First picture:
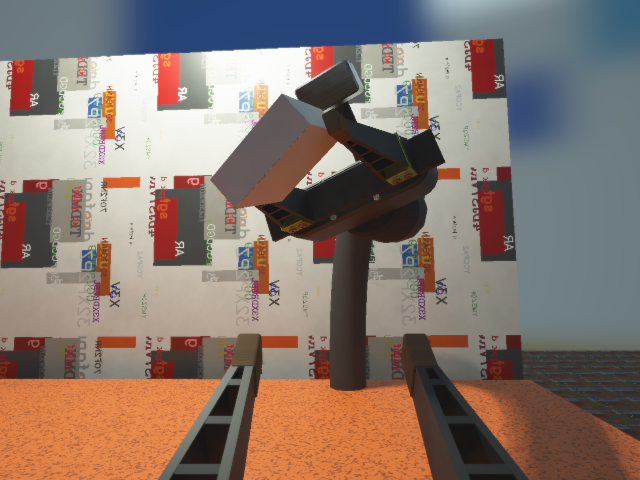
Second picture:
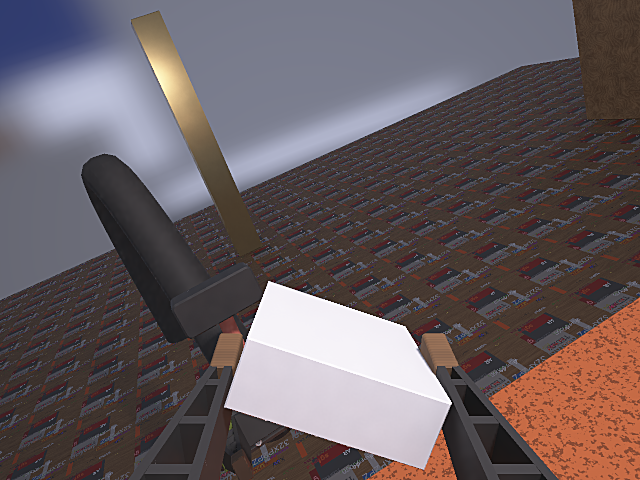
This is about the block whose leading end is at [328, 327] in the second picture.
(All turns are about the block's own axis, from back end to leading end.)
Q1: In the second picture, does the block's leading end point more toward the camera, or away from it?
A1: Away
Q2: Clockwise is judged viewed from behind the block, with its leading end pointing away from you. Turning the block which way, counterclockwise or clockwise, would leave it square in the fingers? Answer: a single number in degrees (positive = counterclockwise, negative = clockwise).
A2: +19
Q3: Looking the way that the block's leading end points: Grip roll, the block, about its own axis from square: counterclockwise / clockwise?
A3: Clockwise
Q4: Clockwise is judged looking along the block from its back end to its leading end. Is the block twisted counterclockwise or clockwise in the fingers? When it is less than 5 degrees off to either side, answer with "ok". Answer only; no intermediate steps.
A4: Clockwise
